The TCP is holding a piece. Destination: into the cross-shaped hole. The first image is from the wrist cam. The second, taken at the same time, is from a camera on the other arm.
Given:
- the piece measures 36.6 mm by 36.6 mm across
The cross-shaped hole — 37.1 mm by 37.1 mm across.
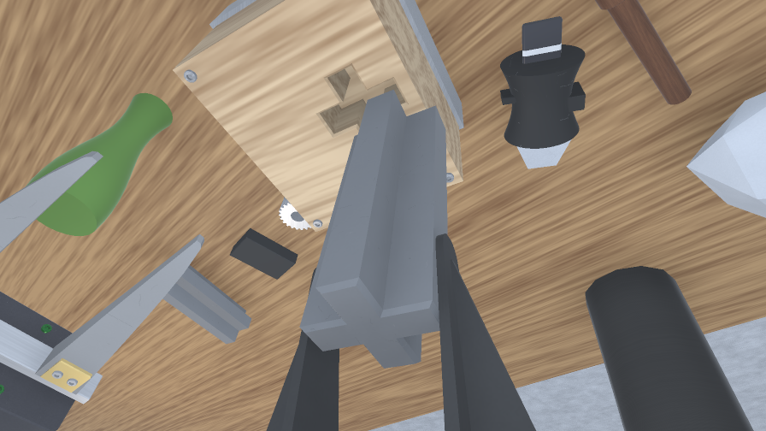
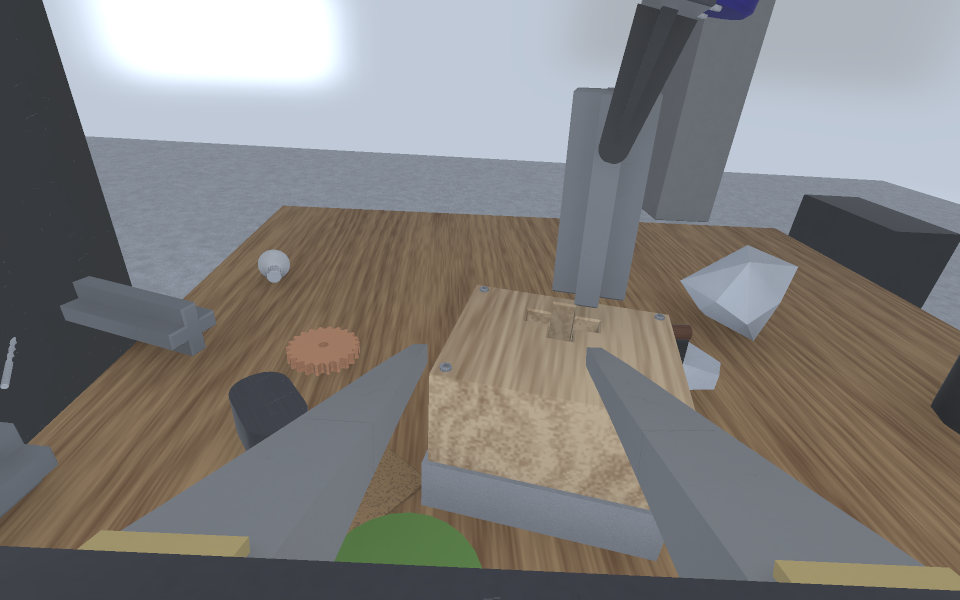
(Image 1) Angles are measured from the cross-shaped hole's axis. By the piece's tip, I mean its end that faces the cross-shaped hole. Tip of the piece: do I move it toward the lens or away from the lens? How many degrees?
Toward the lens, 2°
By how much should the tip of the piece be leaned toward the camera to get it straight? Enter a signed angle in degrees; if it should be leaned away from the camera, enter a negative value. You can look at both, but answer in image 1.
2°
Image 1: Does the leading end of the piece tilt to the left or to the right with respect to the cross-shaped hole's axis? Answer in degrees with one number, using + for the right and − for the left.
+1
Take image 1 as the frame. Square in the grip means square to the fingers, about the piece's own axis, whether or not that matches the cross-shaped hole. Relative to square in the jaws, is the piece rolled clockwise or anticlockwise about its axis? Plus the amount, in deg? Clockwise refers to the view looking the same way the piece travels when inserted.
0°
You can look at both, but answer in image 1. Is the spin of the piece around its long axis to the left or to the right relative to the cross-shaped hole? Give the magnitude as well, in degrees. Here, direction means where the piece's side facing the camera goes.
Right, 3°
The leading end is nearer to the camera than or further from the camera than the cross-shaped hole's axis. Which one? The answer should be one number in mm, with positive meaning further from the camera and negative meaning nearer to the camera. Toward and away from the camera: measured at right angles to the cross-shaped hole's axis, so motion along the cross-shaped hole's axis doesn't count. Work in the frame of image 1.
+0.3
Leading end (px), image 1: [399, 131]
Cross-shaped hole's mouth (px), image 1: [361, 109]
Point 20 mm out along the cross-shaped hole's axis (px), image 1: [355, 134]
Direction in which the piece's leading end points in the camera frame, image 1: [0.10, -0.66, 0.74]
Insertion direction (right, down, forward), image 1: [0.08, -0.69, 0.72]
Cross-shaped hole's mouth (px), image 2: [562, 320]
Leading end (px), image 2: [588, 292]
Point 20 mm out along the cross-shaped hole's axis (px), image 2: [568, 285]
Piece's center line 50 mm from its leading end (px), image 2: [602, 198]
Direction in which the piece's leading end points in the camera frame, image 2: [-0.03, 0.89, 0.46]
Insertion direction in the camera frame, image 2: [-0.06, 0.88, 0.47]
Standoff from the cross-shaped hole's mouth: 11.5 mm
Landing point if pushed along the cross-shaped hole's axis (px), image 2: [584, 311]
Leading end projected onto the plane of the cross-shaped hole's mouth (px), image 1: [401, 116]
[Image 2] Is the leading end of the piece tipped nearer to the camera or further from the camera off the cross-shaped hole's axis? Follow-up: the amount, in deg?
0°
